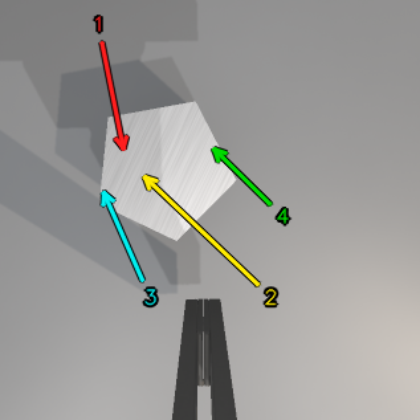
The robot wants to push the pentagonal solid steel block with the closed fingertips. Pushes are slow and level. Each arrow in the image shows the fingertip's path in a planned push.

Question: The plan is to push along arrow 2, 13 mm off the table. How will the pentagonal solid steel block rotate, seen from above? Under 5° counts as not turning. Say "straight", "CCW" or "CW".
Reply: CW
